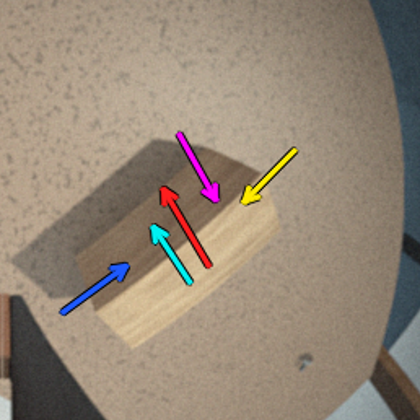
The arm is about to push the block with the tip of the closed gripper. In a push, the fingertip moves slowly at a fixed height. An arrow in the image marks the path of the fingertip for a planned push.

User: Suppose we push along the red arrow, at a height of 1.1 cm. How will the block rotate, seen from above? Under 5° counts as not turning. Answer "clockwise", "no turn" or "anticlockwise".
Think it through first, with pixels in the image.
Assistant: The push goes from (208, 265) to (163, 189).
In the image, it goes mostly up.
The center of mass is at (177, 244). Projected to the push's height, it's at (165, 231).
The push's line passes right of the center of mass.
Pushing up, right of the center of mass, turns it counterclockwise.
Answer: anticlockwise
